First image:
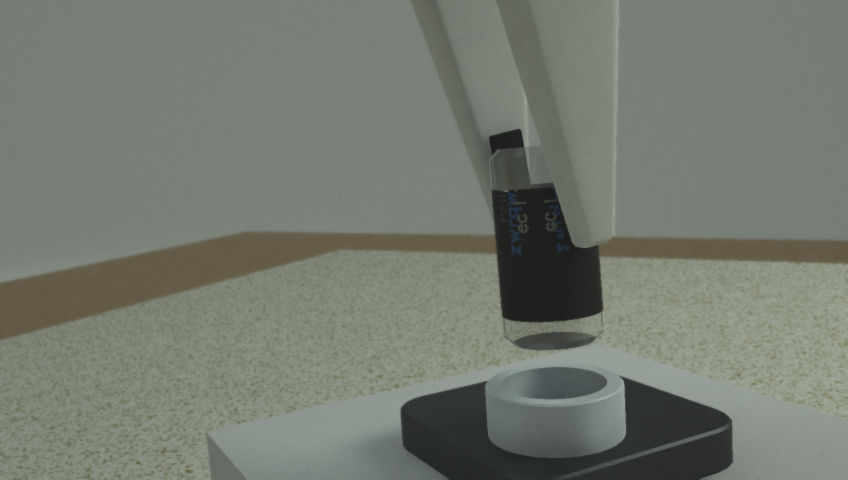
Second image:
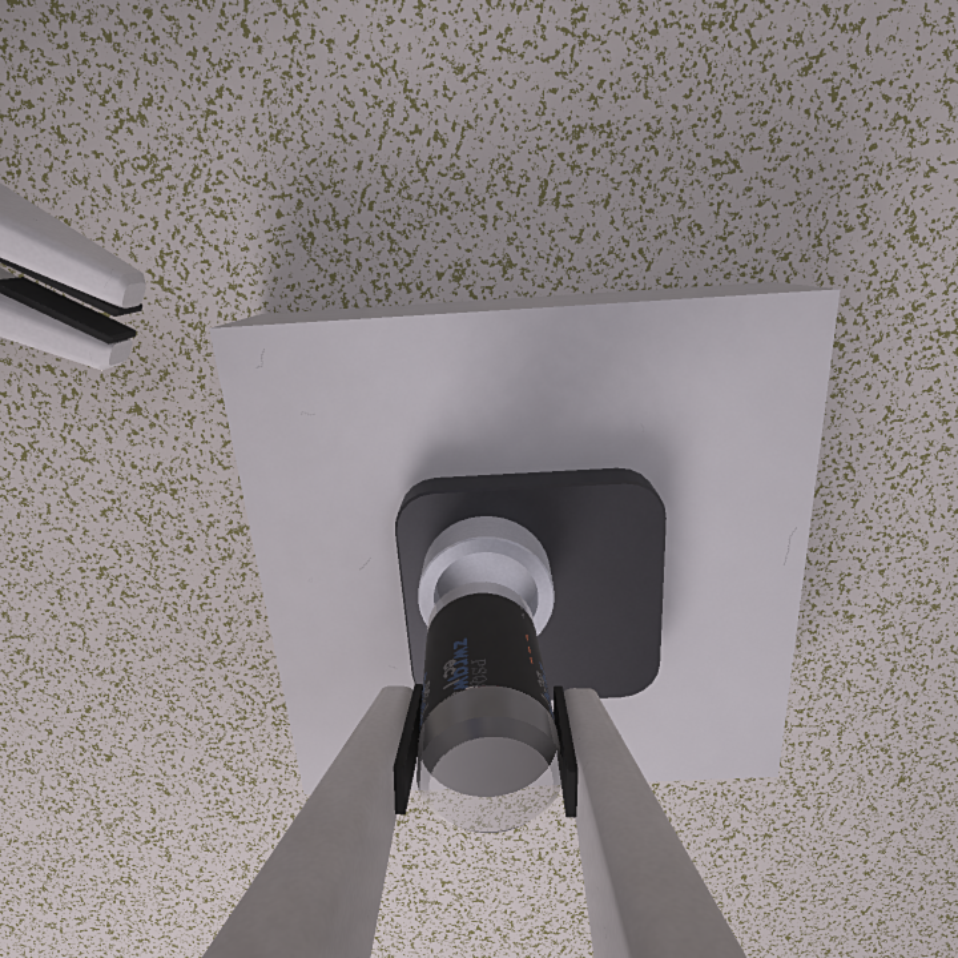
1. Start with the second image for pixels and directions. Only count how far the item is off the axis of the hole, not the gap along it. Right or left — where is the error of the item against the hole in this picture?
Left
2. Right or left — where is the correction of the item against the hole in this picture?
Right
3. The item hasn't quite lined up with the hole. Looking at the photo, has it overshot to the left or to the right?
It has overshot to the left.
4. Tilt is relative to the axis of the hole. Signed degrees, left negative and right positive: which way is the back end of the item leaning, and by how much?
+3°
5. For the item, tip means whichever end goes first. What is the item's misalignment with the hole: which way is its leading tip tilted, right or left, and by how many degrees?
Left, 3 degrees
